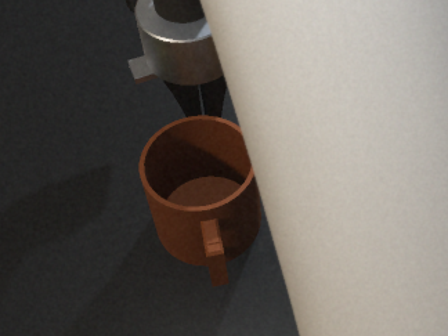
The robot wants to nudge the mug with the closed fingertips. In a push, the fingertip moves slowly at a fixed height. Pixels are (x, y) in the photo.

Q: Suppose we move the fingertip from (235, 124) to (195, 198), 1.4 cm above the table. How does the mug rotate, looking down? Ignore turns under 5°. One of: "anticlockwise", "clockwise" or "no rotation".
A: anticlockwise
